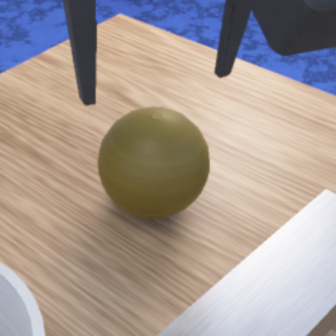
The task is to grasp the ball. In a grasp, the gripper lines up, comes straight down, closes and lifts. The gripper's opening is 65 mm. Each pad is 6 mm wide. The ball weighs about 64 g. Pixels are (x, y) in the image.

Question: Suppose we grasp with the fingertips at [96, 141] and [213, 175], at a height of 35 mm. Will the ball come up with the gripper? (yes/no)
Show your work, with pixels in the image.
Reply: Way in: clear.
The fingers overlap it by 24 mm from their tips.
Width at the pads: 56 mm
Once gripped, the pads press on it about 10° from head-on.
Weight: about 64 g
Center of mass: [153, 162], 4 mm horizontally from the middle of where it's gripped
The pads can hold that.
Answer: yes
